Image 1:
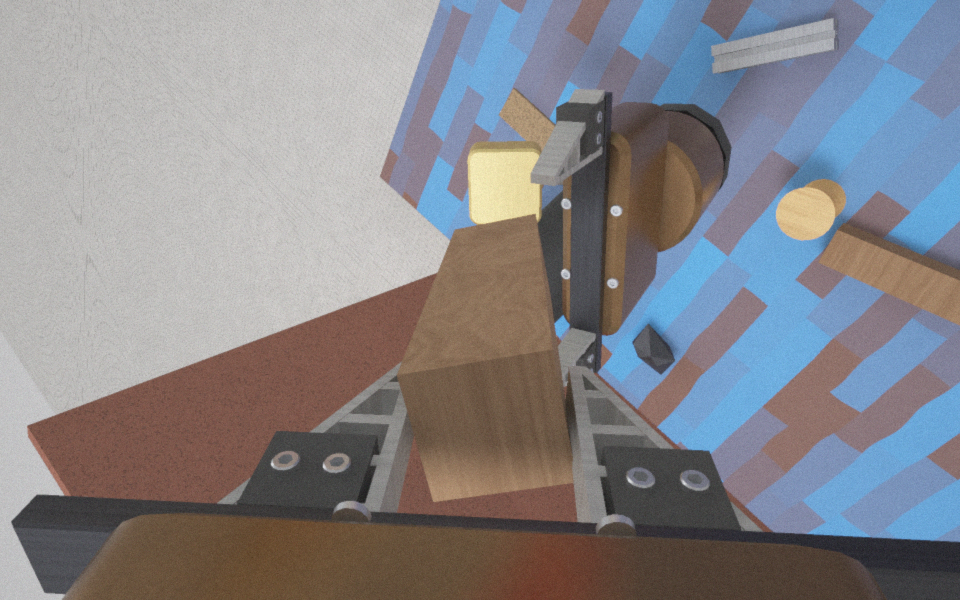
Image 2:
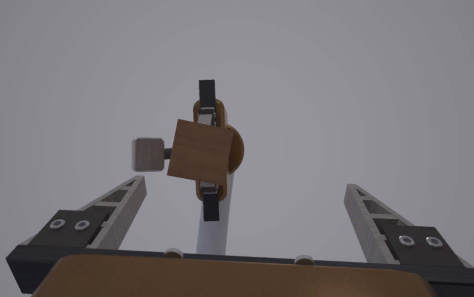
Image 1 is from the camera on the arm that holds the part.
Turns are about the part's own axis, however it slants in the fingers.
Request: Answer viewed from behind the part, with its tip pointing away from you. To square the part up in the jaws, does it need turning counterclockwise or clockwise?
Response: clockwise
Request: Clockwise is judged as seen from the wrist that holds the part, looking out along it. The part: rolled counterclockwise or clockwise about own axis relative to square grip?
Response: counterclockwise
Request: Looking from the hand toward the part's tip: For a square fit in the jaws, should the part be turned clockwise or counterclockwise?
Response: clockwise
